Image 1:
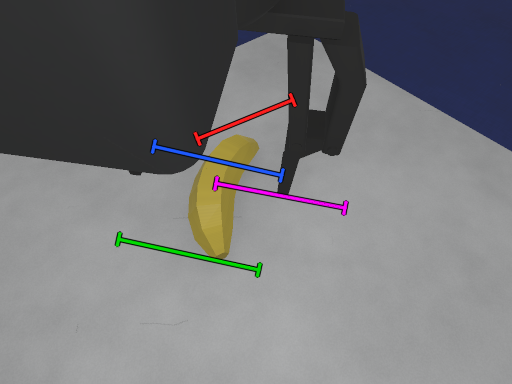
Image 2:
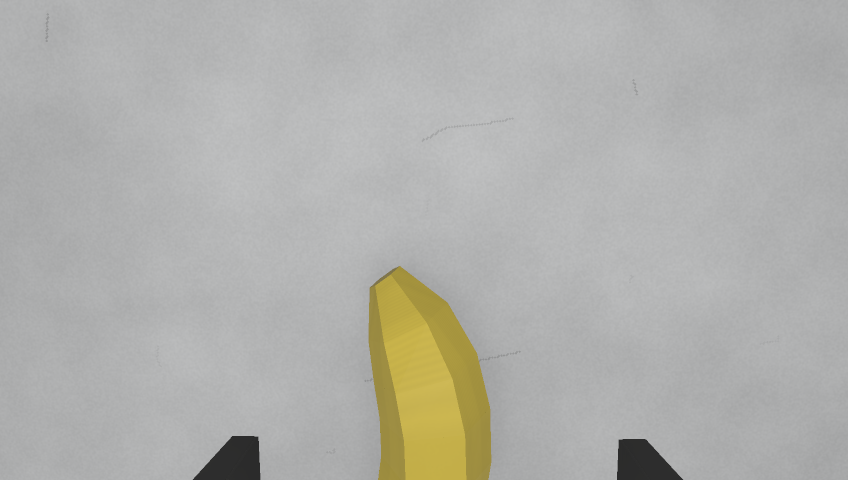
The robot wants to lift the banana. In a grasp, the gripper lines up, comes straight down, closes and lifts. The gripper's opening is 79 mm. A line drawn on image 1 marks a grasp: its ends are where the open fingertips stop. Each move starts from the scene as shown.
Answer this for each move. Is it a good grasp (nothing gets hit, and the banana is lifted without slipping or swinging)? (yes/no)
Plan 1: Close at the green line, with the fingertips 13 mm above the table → no
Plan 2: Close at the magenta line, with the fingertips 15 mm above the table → no
